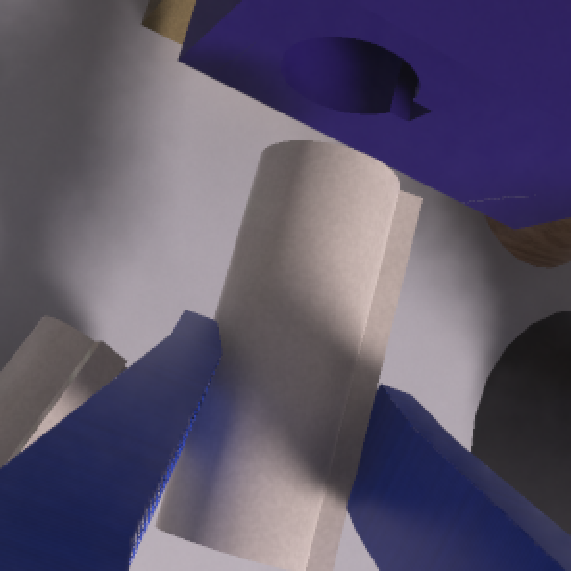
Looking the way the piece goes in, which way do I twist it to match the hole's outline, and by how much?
Clockwise, 15°
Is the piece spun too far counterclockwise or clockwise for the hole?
Counterclockwise
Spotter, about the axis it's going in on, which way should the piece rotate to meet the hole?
Clockwise
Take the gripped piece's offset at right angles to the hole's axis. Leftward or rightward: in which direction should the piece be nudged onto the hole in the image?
Leftward
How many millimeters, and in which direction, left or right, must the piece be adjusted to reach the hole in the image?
0.9 mm, left
